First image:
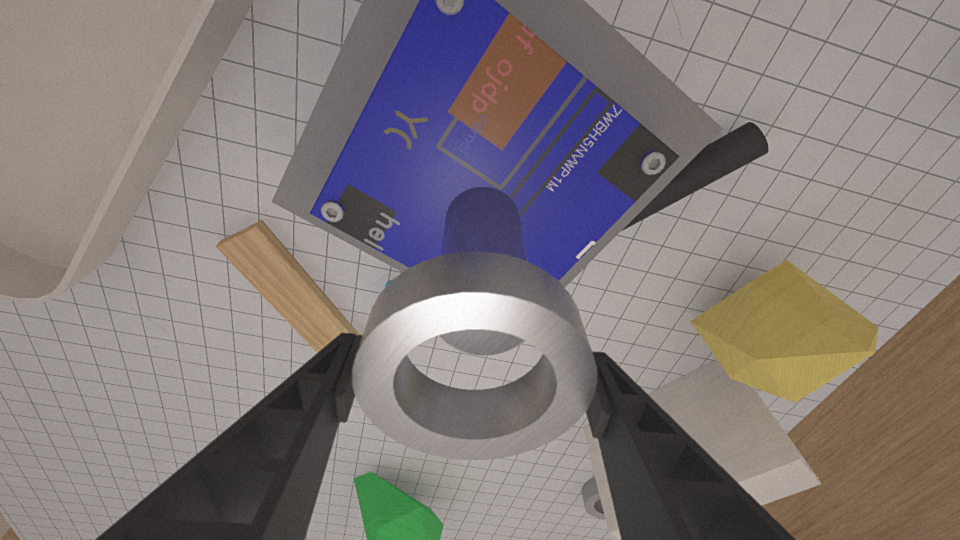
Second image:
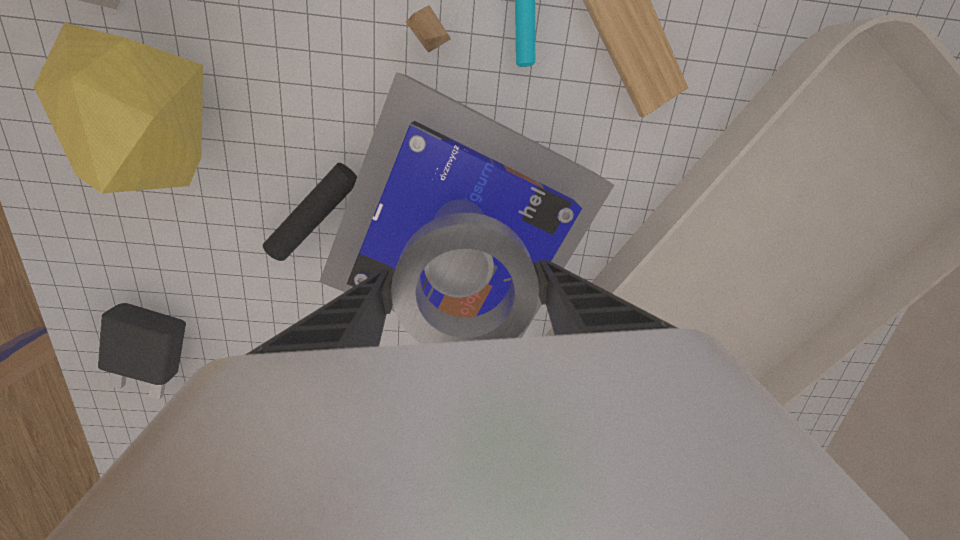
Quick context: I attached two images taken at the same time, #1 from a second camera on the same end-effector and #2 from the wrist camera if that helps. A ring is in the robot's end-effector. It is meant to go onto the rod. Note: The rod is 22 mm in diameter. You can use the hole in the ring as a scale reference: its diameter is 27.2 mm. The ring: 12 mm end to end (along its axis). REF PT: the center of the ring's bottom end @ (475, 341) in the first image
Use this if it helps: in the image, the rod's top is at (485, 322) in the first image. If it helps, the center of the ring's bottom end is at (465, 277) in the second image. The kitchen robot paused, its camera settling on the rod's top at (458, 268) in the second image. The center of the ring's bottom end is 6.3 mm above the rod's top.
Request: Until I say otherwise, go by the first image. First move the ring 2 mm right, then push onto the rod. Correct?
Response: Yes. It's already straight, so go ahead.
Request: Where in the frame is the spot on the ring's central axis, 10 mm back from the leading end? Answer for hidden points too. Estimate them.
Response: (475, 382)
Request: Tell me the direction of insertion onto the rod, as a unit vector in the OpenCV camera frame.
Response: [-0.01, -0.55, 0.84]
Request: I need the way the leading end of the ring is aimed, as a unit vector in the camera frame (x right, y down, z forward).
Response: [-0.01, -0.55, 0.83]
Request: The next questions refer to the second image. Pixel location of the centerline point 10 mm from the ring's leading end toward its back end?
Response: (465, 292)
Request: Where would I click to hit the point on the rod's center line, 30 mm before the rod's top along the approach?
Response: (457, 316)
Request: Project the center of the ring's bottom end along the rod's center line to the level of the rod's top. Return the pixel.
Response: (465, 269)
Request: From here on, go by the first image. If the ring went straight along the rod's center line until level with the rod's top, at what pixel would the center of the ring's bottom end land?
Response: (475, 320)
